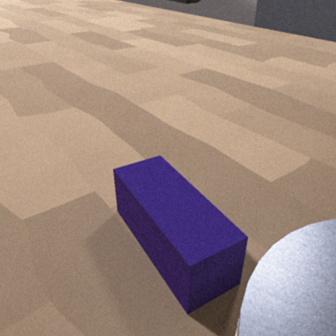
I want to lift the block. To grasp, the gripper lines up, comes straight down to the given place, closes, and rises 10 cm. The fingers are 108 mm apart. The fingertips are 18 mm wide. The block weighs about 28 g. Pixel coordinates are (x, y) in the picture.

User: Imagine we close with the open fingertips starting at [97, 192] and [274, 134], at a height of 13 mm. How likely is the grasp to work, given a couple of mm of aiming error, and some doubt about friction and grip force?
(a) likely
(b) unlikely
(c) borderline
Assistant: b
